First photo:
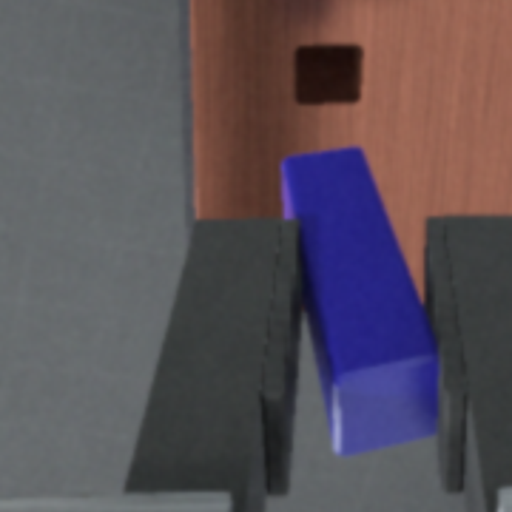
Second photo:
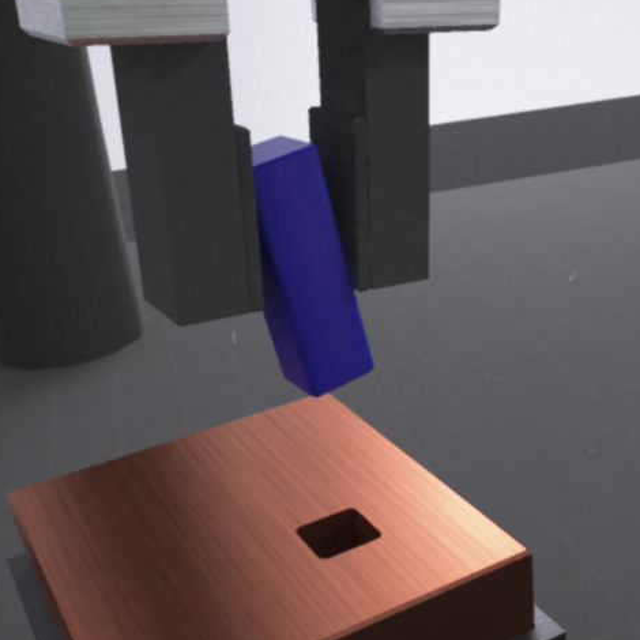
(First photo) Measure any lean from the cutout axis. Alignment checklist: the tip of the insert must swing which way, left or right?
right

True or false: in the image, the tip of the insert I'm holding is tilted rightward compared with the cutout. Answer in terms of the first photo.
False

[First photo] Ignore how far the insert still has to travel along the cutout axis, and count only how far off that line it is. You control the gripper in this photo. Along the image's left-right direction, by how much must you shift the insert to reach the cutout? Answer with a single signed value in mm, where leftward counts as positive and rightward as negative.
-2.9 mm

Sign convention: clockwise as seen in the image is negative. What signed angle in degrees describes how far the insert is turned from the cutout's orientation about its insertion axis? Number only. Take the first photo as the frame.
3

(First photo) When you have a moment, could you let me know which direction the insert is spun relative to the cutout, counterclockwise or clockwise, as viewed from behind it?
Counterclockwise

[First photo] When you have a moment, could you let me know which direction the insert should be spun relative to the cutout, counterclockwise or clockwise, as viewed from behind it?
Clockwise

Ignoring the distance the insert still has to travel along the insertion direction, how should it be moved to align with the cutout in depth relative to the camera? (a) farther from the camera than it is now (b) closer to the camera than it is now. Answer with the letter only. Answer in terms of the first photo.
a

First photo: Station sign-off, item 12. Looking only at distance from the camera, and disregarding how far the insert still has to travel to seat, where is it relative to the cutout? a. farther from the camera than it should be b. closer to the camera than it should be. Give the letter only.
b
